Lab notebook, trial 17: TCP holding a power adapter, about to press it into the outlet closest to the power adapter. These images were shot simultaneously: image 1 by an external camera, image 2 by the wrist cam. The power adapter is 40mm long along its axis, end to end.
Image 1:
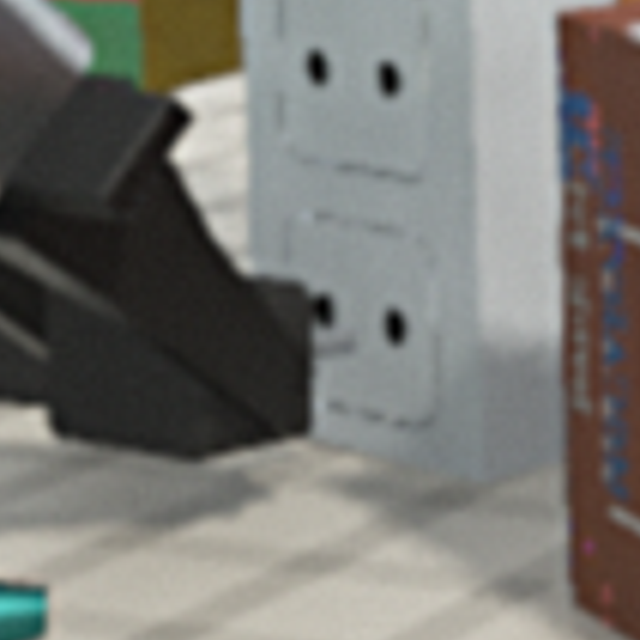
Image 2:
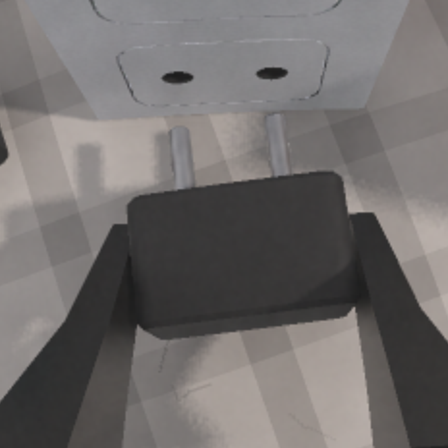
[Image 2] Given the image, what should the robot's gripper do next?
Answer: Tilt the power adapter's tail end 5° left and 3° away from the camera, pivoting on its leading end. Then push it straight in.
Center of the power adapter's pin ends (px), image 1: [310, 333]
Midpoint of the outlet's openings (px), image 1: [359, 318]
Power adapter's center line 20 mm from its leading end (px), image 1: [218, 352]
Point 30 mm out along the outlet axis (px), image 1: [211, 354]
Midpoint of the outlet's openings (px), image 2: [224, 75]
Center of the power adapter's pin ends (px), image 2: [226, 122]
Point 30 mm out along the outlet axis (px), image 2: [230, 220]
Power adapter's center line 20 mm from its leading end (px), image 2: [238, 219]
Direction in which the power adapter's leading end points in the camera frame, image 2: [-0.11, -0.98, 0.17]
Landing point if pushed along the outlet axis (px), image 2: [224, 76]
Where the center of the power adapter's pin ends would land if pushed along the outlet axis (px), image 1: [358, 321]

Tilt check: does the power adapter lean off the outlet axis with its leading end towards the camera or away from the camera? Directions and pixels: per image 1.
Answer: Away
